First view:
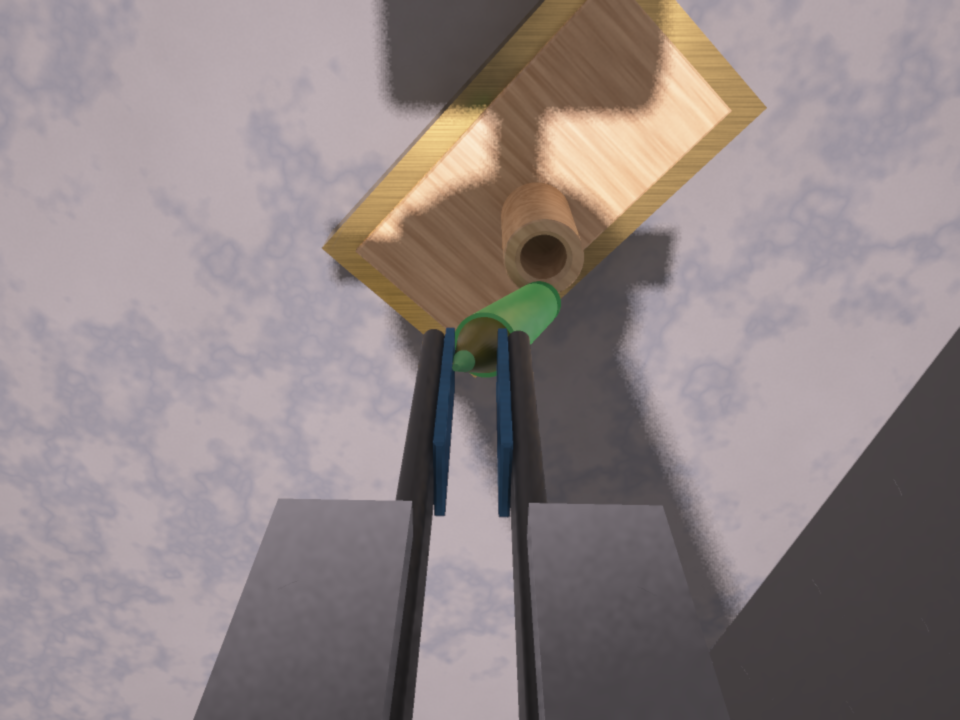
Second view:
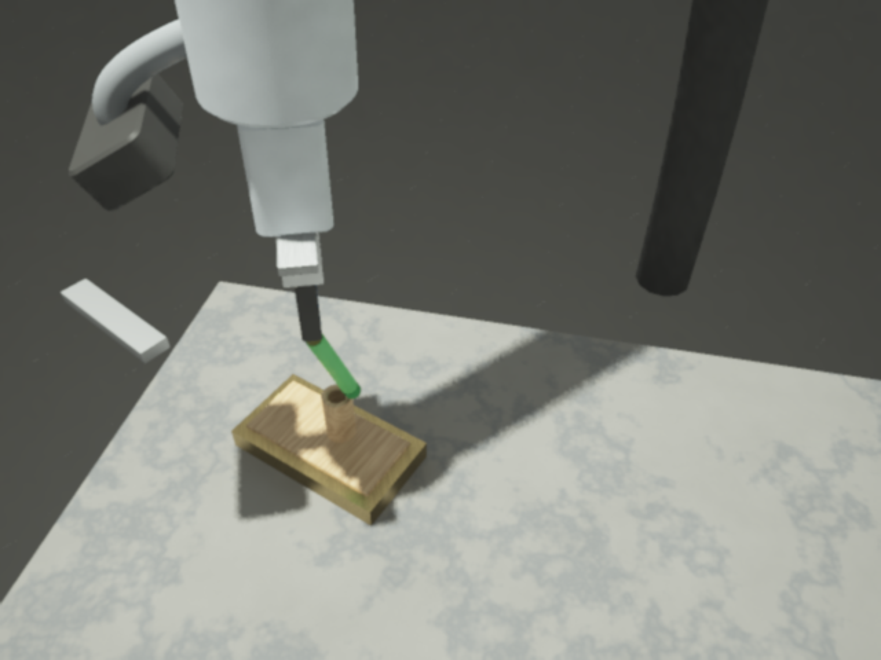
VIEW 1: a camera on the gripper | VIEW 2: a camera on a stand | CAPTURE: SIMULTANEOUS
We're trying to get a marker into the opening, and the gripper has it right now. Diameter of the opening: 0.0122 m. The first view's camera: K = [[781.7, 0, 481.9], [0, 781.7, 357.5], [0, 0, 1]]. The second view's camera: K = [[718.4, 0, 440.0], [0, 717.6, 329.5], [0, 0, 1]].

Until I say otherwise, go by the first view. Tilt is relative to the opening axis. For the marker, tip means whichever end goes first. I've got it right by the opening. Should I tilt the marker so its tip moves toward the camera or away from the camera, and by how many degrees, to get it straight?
Tip toward the camera, 18°

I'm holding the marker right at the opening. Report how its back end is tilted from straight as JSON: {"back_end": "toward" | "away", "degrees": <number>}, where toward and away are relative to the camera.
{"back_end": "toward", "degrees": 18}

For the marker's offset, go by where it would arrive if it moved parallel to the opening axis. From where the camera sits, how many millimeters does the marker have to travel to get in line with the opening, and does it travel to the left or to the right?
3.0 mm, to the right

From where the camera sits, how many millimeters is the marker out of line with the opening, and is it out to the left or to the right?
3.0 mm, to the left

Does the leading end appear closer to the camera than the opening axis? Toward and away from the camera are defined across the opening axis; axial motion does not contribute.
No
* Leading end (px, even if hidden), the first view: [539, 302]
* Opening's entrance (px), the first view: [543, 258]
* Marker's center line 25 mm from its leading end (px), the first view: [525, 313]
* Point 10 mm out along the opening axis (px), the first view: [546, 272]
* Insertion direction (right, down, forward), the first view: [0.01, -0.45, 0.89]
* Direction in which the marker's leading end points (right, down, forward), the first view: [0.20, -0.17, 0.96]
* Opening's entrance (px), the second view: [336, 395]
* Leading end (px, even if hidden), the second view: [353, 391]
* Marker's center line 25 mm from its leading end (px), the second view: [341, 374]
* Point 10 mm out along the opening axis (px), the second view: [335, 385]
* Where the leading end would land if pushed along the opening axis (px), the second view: [353, 393]
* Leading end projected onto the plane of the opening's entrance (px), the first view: [539, 300]
